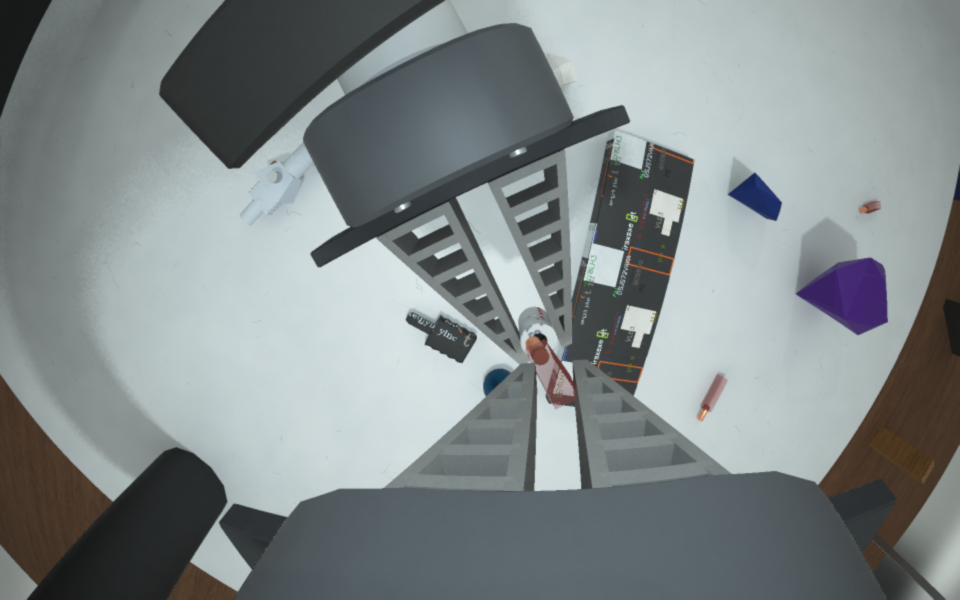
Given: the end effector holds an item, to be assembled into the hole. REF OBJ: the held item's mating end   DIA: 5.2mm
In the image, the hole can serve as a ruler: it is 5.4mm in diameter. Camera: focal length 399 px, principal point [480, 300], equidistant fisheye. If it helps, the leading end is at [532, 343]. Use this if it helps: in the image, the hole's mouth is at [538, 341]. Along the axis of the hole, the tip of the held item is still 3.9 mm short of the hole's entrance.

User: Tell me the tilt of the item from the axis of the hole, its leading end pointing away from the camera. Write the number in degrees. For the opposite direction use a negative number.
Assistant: -3
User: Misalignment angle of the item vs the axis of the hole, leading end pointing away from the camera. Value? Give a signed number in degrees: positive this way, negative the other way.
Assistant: -3
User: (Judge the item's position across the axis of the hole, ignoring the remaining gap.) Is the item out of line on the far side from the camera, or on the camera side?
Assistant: On the camera side, 1.2 mm.
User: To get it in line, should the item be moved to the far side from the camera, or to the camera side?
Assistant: To the far side from the camera, 1.2 mm.
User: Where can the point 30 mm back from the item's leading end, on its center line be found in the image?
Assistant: [556, 382]
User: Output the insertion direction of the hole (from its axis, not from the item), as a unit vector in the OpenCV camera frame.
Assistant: [0.05, -0.23, 0.97]
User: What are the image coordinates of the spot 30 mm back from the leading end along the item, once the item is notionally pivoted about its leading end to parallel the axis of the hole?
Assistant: [540, 382]
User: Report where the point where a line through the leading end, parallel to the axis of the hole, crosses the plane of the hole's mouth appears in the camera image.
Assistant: [531, 339]
